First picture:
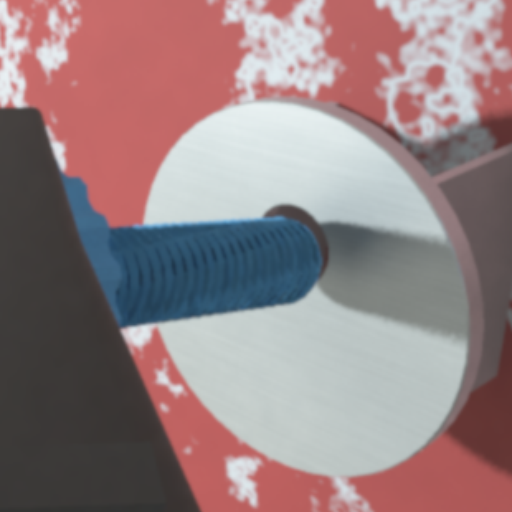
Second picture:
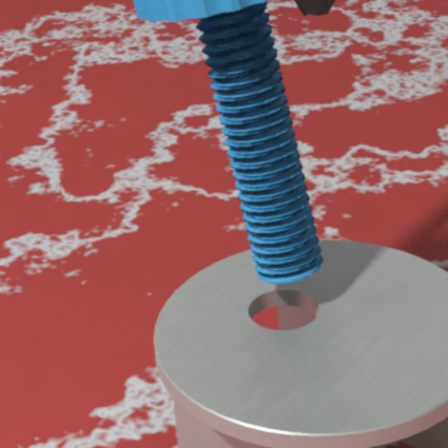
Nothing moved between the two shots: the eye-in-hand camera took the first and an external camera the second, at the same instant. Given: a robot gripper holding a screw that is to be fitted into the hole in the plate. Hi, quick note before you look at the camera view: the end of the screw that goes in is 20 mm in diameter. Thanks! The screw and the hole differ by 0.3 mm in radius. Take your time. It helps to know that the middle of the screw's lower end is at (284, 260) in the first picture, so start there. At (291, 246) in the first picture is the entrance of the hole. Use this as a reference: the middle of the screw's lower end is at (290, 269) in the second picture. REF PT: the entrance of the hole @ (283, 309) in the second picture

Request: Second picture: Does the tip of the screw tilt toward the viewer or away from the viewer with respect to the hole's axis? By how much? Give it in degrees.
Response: toward, 9 deg
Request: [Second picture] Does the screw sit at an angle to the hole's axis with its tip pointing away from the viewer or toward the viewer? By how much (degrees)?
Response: toward, 9 deg
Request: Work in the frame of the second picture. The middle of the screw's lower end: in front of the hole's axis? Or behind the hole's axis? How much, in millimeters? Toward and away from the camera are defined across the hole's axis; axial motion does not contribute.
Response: behind, 5.4 mm
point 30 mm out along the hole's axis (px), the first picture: (205, 283)
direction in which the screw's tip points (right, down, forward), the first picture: [0.76, -0.08, 0.65]
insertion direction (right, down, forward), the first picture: [0.78, -0.30, 0.55]
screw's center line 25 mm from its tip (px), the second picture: (271, 189)
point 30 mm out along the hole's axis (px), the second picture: (280, 219)
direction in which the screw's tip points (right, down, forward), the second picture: [0.23, 0.86, 0.45]
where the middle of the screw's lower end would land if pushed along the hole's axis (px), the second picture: (291, 298)
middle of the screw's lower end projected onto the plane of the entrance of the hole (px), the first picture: (312, 248)
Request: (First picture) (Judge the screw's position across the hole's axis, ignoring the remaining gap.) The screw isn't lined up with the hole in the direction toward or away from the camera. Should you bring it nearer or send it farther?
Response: Farther
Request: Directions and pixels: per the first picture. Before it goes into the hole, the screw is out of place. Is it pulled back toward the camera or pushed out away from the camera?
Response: Pulled back
